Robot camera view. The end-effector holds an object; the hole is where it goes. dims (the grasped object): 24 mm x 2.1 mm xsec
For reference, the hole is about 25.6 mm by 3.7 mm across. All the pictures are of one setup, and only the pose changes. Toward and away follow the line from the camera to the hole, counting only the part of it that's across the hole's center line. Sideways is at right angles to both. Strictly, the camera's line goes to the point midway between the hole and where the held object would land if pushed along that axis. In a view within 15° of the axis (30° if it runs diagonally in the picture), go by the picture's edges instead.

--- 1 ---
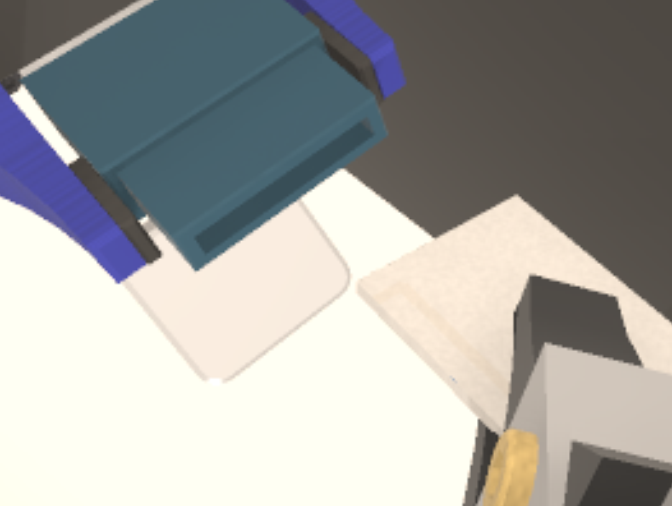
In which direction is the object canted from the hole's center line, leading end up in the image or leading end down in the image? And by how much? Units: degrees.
0 degrees

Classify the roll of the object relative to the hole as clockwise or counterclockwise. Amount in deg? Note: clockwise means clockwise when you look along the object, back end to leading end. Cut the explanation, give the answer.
15 degrees clockwise

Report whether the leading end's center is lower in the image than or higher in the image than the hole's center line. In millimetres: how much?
7.5 mm higher

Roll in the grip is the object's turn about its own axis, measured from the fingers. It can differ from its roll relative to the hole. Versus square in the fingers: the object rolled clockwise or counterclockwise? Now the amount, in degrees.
18 degrees counterclockwise

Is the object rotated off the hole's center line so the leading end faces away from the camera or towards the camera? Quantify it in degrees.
0 degrees

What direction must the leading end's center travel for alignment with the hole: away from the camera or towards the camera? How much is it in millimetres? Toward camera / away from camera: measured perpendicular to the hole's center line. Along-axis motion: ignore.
5.0 mm towards

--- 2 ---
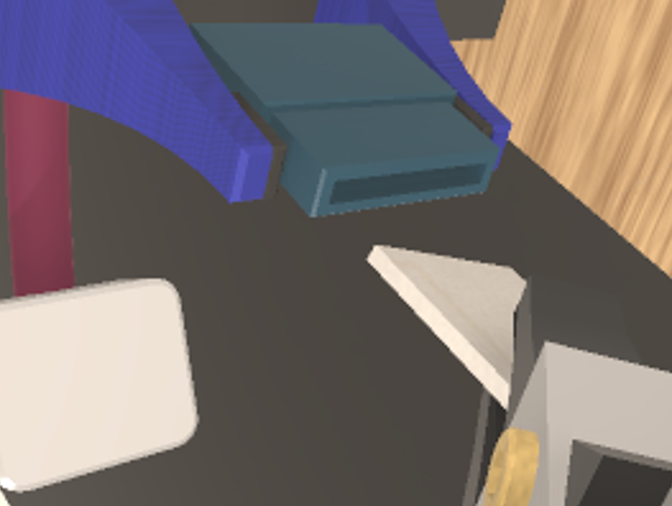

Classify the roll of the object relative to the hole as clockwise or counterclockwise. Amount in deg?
18 degrees clockwise

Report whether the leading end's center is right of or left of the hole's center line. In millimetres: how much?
4.4 mm left

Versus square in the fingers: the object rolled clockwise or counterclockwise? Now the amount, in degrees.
18 degrees clockwise

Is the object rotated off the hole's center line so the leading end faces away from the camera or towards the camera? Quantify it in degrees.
3 degrees away

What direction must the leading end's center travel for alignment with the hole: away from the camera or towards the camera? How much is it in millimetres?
5.4 mm away

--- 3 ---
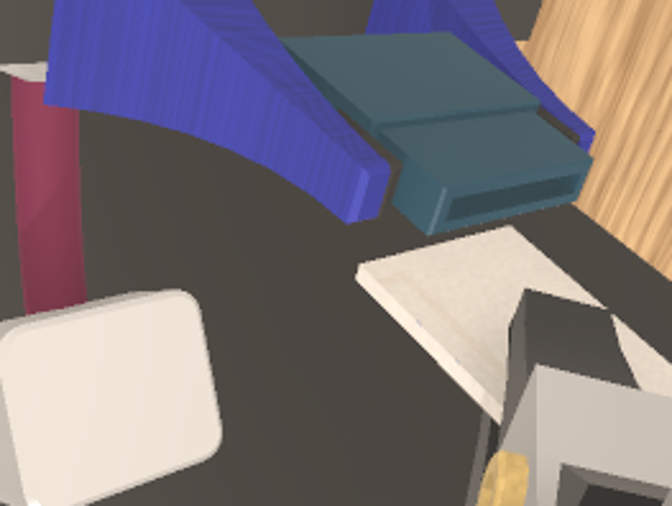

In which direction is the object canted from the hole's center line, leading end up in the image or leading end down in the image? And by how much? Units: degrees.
0 degrees

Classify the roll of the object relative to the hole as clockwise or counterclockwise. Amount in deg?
1 degree counterclockwise

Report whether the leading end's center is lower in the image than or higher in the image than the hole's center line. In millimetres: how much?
11.9 mm lower

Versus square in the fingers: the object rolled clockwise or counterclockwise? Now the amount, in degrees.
0 degrees

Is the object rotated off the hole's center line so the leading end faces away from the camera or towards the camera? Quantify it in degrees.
0 degrees

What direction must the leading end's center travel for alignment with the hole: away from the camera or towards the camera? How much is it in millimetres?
14.6 mm away

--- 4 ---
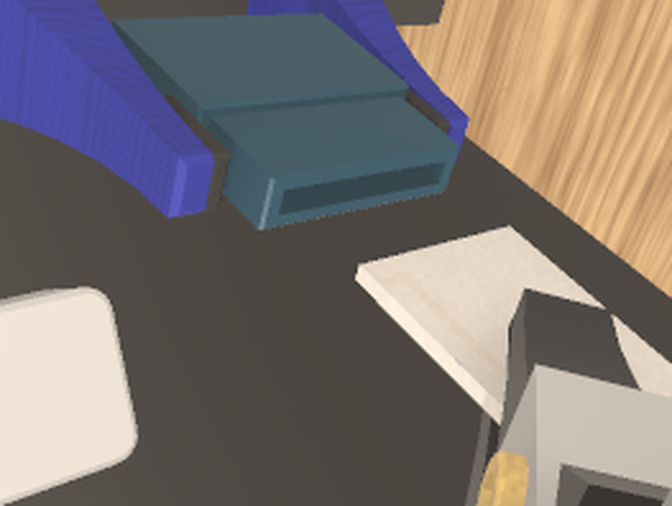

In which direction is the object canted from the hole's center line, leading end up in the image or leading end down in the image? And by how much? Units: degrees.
0 degrees

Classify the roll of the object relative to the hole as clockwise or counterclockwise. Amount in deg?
0 degrees

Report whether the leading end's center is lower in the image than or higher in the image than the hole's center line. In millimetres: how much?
0.0 mm

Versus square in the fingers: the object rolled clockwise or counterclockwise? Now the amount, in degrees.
0 degrees

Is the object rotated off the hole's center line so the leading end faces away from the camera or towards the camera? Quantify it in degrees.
0 degrees

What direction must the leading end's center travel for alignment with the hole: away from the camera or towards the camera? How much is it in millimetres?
0.0 mm

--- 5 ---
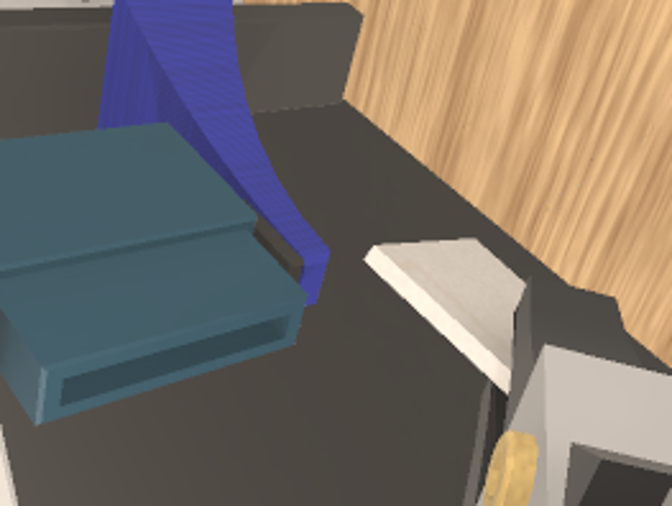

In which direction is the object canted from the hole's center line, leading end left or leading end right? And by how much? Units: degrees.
2 degrees left

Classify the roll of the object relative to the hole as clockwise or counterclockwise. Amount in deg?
20 degrees clockwise

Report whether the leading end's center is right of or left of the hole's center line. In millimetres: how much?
26.8 mm right

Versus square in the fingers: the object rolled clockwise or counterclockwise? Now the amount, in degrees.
19 degrees clockwise

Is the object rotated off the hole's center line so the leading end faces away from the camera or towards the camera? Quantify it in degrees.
12 degrees towards

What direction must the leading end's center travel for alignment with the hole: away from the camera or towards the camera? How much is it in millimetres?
8.1 mm towards
